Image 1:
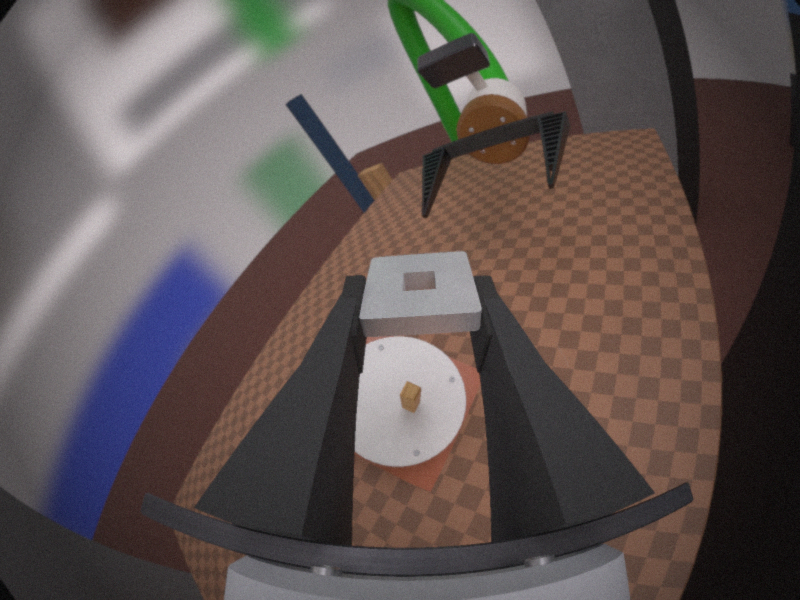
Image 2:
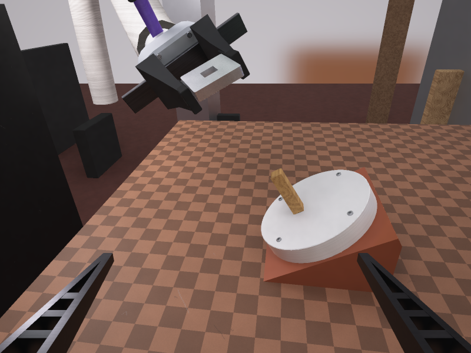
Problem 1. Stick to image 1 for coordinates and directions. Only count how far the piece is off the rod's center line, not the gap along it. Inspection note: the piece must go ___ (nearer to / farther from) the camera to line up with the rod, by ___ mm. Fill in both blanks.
Nearer to, 9.3 mm
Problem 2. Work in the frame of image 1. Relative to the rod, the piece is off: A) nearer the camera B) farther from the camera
B
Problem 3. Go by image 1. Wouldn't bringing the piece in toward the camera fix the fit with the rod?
Yes
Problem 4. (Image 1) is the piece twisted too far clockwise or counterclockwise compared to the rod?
counterclockwise
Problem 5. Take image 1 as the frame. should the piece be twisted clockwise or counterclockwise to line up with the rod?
clockwise
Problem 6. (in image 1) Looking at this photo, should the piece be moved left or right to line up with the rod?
It should be moved left.
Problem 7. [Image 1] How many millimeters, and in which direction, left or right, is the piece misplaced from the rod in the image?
4.3 mm, right
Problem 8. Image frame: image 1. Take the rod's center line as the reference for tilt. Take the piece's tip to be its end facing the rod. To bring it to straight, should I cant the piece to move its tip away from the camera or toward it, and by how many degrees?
Tip away from the camera, 21°
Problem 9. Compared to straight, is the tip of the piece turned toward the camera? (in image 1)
Yes
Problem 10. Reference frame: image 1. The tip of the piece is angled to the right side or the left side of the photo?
It is angled to the right side.
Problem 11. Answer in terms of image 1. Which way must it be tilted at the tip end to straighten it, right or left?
left
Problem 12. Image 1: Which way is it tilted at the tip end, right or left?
right
